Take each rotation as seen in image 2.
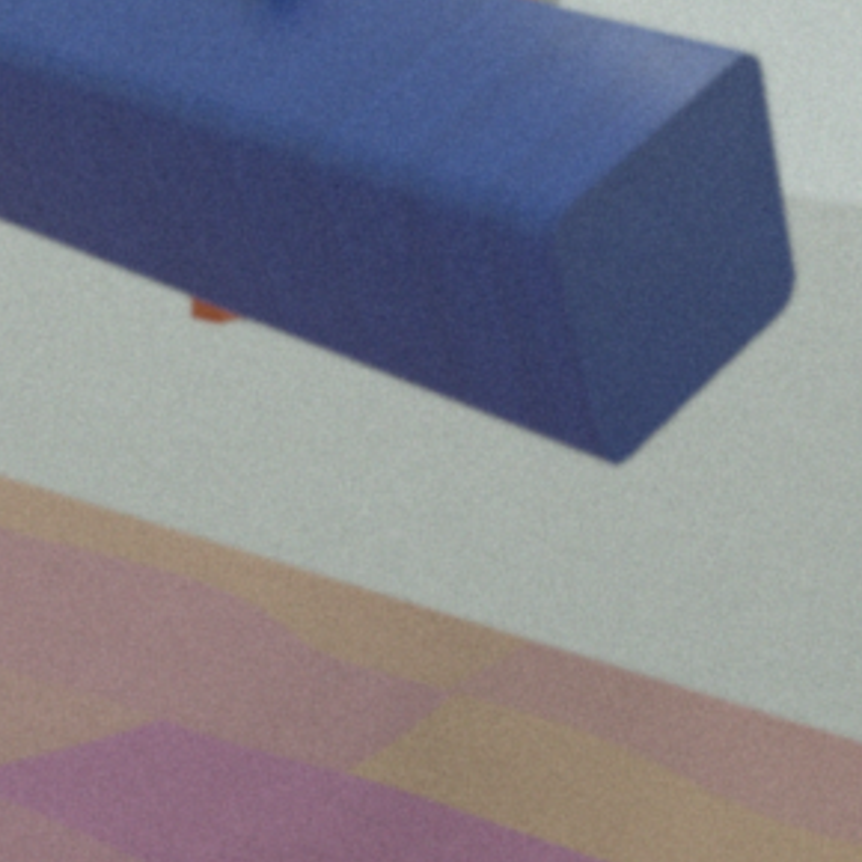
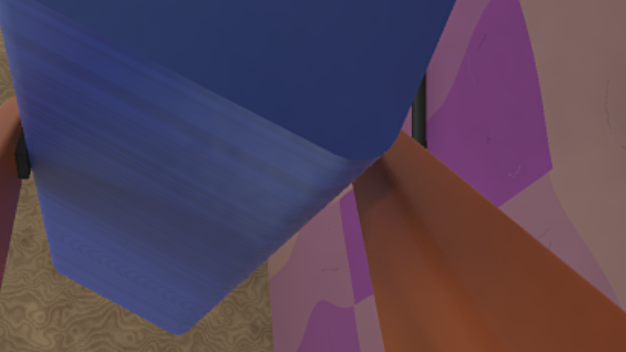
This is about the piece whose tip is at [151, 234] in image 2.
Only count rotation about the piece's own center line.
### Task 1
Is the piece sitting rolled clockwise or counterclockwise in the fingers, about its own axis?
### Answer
Clockwise
